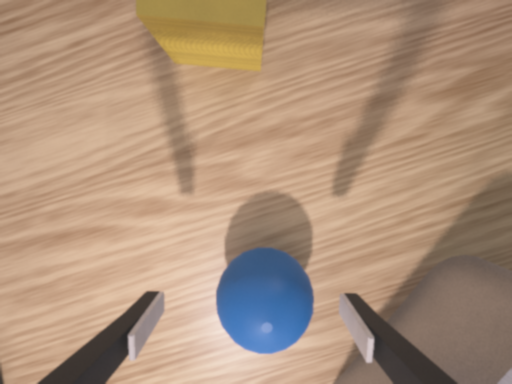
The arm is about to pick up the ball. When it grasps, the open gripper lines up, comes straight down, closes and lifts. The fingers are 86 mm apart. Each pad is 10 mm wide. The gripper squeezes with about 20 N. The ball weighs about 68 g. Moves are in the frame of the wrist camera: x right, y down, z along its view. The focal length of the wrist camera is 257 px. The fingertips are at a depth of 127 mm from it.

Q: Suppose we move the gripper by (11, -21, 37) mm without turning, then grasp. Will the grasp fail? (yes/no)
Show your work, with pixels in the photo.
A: Open fingertips: (203, 244) and (338, 245)
Their height above the table: 23 mm
Way in: clear.
The fingers overlap it by 22 mm from their tips.
They meet a corner or a slope.
That's too steep for friction to hold.
Answer: yes

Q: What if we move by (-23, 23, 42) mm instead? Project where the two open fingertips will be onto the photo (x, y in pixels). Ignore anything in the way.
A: (152, 309) and (283, 310)

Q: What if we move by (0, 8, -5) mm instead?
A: (161, 322) and (342, 324)
